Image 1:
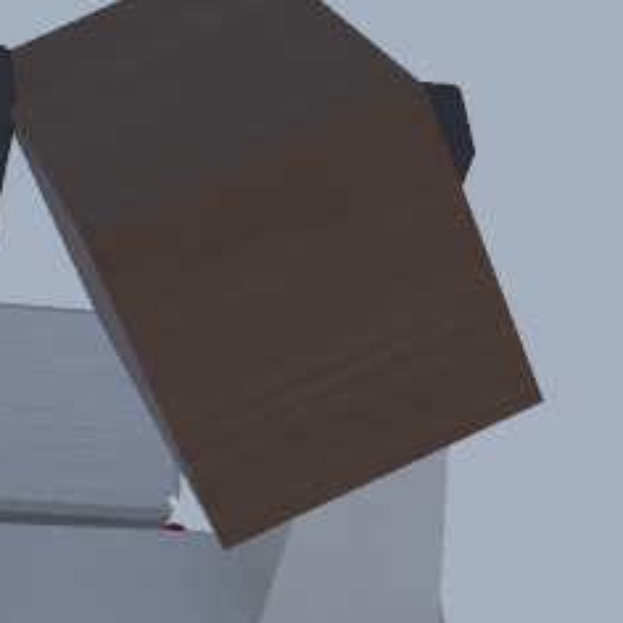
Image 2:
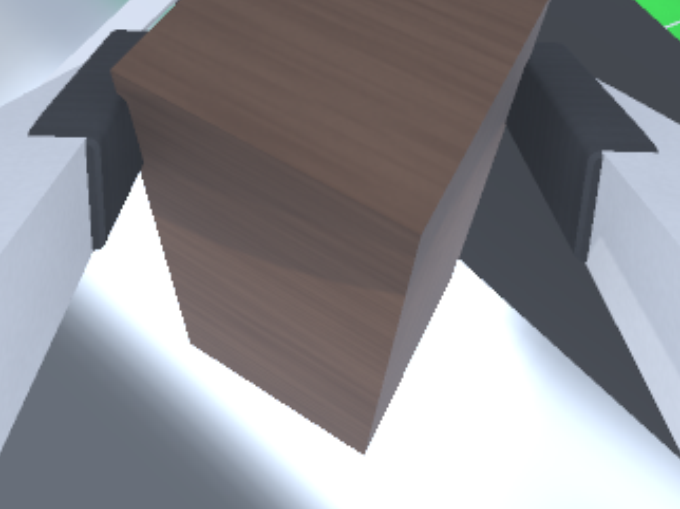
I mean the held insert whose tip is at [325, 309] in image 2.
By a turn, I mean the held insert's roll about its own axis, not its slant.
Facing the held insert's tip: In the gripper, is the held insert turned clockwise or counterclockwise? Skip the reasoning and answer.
counterclockwise
